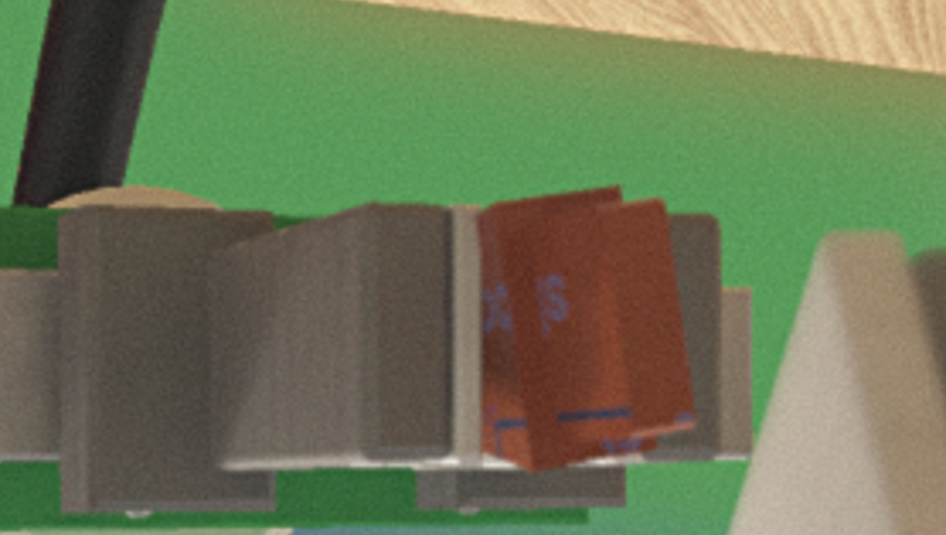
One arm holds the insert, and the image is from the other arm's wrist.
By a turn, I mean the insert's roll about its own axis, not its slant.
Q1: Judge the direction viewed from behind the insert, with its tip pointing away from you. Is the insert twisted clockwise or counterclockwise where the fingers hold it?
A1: Clockwise

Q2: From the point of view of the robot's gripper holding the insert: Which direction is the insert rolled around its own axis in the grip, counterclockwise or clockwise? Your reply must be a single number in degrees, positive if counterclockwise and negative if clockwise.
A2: -9
